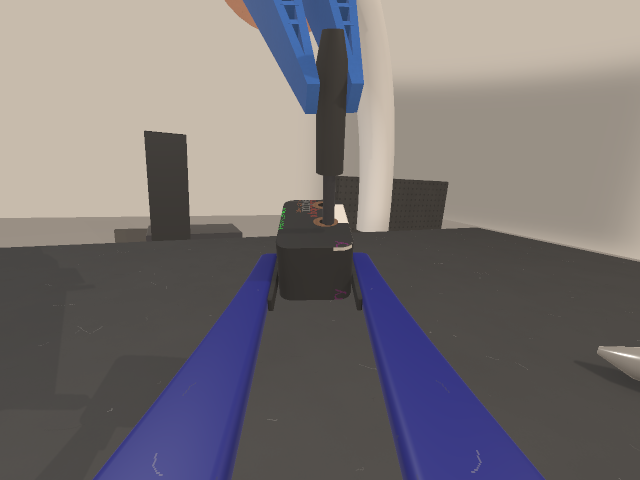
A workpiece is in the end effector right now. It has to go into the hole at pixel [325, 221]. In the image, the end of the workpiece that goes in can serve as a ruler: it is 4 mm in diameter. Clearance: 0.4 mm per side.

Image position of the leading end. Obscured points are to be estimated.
(328, 223)
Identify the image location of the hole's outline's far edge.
(325, 219)
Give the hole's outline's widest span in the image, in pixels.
13
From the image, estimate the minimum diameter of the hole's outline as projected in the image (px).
5
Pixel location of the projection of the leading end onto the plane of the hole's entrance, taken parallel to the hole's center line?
(328, 230)
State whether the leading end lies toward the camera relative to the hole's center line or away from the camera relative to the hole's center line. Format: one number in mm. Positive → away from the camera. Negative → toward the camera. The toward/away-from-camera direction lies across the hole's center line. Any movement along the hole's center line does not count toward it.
-7.8
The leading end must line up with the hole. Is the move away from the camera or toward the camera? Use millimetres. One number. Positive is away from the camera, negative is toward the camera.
7.8
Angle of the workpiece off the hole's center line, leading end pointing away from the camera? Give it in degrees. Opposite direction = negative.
2.0
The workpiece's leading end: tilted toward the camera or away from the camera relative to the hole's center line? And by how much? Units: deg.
2.0° away
